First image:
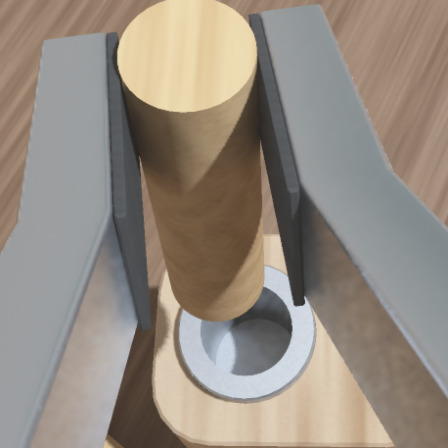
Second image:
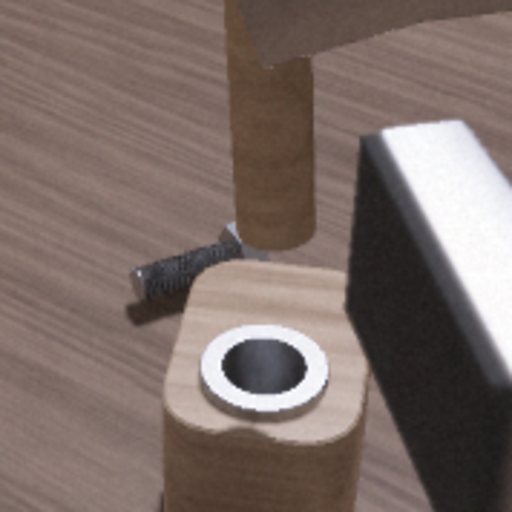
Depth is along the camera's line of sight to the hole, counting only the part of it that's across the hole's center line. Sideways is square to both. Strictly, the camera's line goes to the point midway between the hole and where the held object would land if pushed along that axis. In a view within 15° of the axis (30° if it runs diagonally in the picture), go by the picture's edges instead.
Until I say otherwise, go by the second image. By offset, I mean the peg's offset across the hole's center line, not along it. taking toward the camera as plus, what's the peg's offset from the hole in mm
+1 mm

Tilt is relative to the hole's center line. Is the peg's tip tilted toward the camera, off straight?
Yes.

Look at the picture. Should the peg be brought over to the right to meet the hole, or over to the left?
left

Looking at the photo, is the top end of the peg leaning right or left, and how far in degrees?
Left, 3.8°

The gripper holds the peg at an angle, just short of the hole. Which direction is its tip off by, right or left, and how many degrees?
Right, 3.8 degrees

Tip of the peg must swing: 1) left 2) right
1
